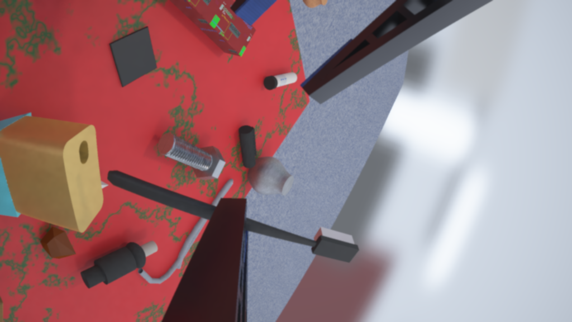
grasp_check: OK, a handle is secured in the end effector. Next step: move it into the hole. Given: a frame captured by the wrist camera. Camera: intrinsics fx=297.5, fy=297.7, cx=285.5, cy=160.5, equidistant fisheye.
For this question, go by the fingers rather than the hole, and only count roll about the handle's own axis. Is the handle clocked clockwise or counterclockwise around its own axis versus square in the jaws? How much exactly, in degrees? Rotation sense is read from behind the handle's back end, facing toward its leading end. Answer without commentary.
0°
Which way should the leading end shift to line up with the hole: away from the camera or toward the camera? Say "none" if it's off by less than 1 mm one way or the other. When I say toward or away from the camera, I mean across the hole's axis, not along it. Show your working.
Leading end at (108, 175), hole at (84, 152)
Gap along the axis ≈ 20.8 mm
Pushed straight in, it lands at (76, 168)
Its miss has a component of 5.1 px toward the camera
Scale that way ≈ 0.93 px/mm
Offset = 5.1 / 0.93 = 5.5 mm
So: Away
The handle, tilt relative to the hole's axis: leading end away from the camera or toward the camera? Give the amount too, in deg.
Toward, 7°
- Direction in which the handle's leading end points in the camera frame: [-0.92, -0.33, -0.22]
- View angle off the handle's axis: 72°
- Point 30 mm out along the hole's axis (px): (131, 160)
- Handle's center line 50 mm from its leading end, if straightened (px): (202, 192)
